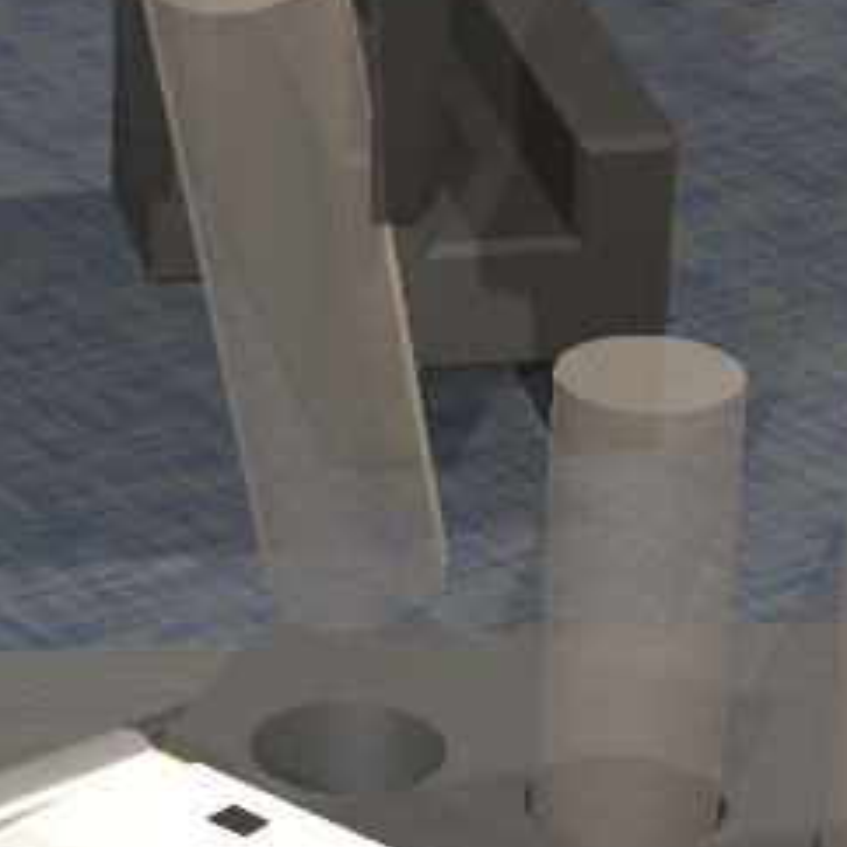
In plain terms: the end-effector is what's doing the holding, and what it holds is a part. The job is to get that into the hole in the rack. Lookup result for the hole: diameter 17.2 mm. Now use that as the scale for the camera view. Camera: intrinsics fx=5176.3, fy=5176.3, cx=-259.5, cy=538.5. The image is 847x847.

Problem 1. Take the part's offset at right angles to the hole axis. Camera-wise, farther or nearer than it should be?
Farther
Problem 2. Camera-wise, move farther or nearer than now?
Nearer
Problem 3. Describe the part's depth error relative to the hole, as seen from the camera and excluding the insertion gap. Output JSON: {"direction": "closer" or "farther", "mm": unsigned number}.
{"direction": "farther", "mm": 1.3}
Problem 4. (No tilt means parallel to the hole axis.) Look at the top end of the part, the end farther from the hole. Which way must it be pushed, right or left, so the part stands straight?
Right
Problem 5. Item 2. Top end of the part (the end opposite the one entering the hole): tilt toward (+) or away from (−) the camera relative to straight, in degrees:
22.8°
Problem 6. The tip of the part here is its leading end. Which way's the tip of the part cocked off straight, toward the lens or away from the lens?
Away
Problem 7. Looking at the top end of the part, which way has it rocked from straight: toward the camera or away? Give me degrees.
Toward the camera, 22.8°
